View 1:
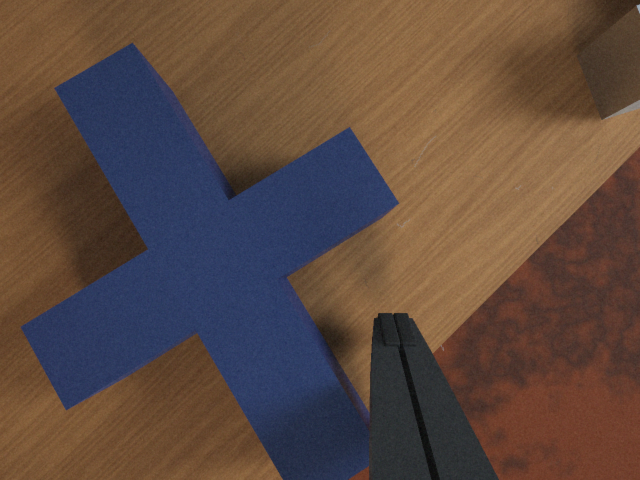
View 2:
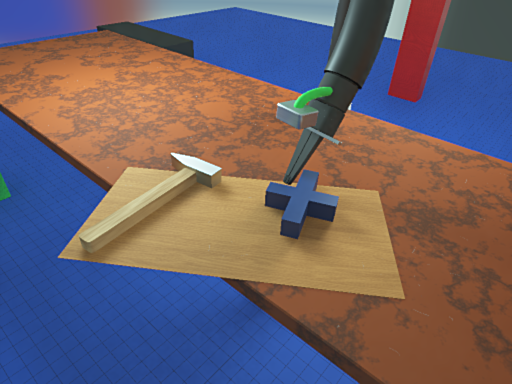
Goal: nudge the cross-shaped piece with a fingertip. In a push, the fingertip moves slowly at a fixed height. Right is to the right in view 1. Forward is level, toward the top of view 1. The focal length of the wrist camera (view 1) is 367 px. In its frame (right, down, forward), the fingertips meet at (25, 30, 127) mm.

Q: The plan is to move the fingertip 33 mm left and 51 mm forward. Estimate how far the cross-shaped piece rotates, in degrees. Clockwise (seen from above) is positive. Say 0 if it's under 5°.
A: -23
